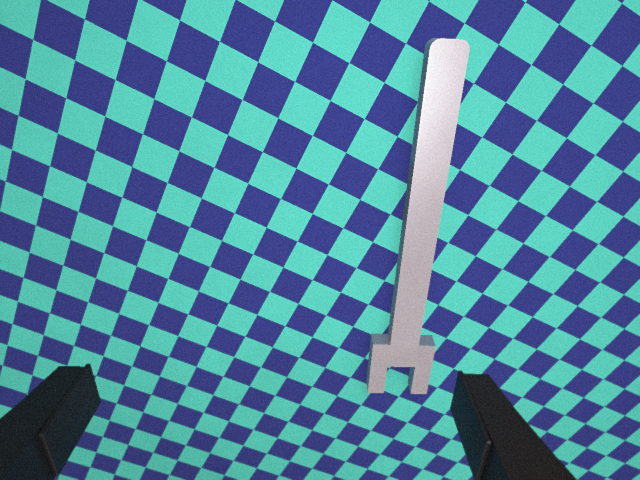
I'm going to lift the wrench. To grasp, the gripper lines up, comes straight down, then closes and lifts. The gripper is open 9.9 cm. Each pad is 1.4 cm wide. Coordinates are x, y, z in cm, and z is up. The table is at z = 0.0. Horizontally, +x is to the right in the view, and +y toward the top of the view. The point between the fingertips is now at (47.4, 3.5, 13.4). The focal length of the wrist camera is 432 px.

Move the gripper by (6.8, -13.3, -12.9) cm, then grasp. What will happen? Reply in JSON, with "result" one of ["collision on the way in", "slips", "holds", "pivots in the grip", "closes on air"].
{"result": "pivots in the grip"}
